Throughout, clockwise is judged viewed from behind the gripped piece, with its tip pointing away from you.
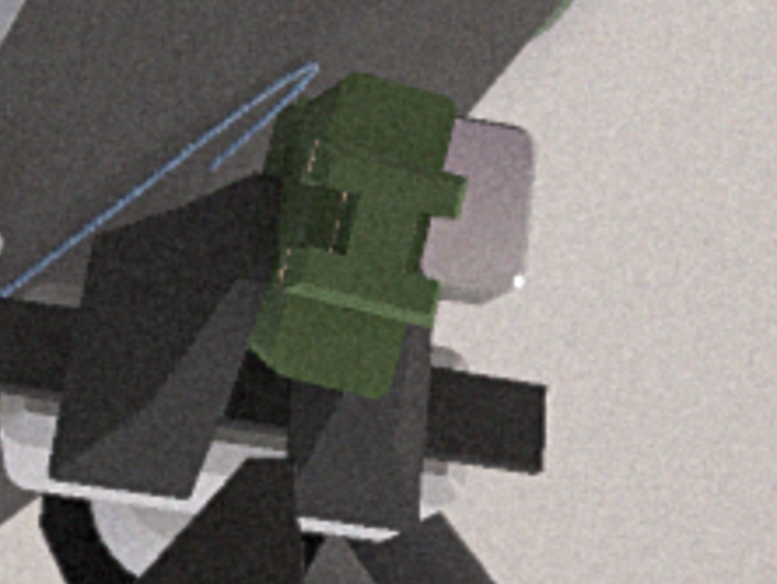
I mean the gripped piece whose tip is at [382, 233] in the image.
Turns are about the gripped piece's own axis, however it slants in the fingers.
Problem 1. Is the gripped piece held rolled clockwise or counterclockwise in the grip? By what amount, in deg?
5° counterclockwise
